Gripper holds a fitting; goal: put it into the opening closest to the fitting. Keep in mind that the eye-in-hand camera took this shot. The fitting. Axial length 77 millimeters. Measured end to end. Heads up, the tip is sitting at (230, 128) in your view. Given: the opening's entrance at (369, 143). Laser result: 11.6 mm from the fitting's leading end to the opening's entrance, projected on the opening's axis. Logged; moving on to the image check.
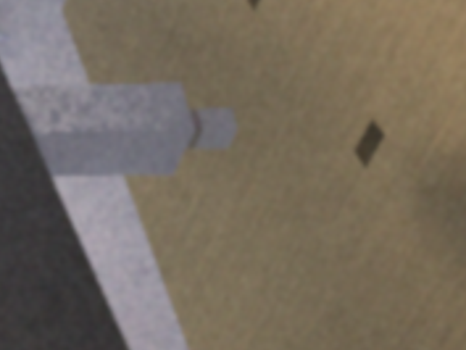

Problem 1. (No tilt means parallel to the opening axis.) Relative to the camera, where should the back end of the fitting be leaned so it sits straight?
Toward the camera

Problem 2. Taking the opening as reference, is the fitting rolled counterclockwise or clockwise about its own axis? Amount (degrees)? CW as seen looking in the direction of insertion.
Unclear from this view: somewhere between 40° clockwise and 11° clockwise. I'd look again from closer, or from another side.

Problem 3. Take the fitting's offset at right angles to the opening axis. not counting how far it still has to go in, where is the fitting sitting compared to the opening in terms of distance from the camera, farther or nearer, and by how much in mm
farther, 5.8 mm

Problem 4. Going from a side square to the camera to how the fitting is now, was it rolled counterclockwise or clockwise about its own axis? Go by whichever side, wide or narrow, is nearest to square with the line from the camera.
Counterclockwise

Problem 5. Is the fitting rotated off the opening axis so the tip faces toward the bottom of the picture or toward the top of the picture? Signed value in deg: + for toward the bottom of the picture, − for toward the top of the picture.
-13
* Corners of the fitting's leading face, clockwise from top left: (232, 108), (237, 128), (228, 148), (223, 127)
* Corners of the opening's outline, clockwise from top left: (372, 118), (385, 135), (365, 168), (353, 151)
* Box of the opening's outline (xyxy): [353, 118, 385, 168]
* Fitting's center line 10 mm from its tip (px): (133, 130)
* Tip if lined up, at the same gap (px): (260, 120)
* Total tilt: 15°
